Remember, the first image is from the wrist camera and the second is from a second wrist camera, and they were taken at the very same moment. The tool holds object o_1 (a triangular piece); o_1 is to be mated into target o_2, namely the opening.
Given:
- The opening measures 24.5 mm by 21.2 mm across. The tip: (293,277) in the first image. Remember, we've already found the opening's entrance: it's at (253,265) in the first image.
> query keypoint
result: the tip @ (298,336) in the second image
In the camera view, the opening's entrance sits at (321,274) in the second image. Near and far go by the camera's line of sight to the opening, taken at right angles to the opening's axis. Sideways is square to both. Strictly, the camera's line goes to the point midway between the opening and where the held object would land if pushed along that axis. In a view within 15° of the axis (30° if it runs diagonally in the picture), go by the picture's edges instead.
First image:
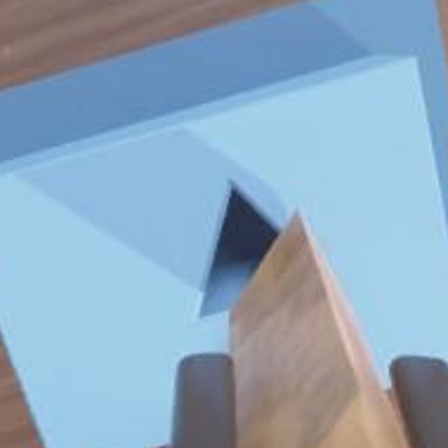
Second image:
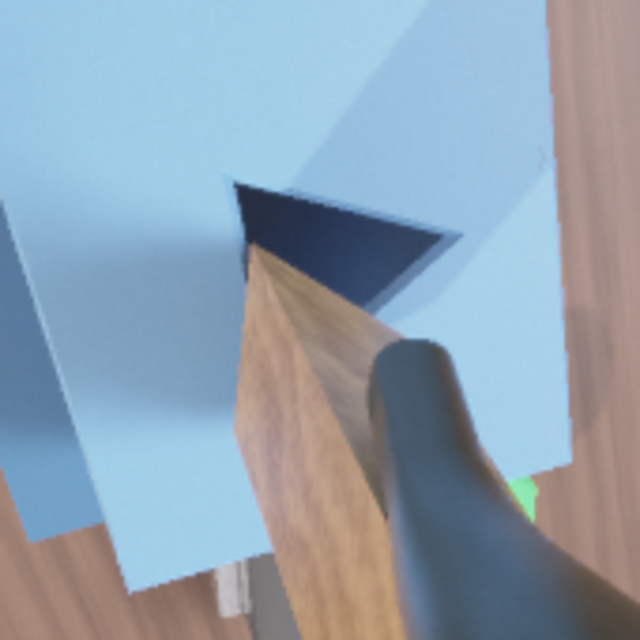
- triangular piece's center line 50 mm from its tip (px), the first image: (324,409)
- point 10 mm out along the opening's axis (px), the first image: (255,281)
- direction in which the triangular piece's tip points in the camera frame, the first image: [0.01, -0.37, 0.93]
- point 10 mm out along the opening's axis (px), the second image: (348,314)
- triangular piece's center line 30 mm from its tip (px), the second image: (369,482)
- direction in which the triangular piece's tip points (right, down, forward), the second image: [-0.17, -0.52, 0.84]
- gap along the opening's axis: 0.5 mm
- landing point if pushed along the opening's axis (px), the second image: (297,334)
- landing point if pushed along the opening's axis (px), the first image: (292,276)
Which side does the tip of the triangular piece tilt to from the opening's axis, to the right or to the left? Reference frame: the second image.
right
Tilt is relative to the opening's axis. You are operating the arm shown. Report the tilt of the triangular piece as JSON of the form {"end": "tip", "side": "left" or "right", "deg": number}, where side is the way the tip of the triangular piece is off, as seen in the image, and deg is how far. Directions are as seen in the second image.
{"end": "tip", "side": "right", "deg": 2}
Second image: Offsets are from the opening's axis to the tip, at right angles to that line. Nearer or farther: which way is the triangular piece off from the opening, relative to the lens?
Farther
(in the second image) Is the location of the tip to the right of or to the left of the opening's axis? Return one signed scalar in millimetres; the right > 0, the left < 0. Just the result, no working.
-5.5
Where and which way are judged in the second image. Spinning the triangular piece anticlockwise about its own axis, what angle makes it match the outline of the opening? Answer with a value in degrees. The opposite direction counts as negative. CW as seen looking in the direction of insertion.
17
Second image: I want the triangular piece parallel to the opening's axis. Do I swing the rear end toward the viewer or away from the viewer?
away
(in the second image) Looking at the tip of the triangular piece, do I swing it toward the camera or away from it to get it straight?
Toward
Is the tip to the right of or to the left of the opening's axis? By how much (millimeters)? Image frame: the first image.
right, 6.3 mm
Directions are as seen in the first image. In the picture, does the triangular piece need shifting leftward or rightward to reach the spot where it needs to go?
It needs shifting leftward.
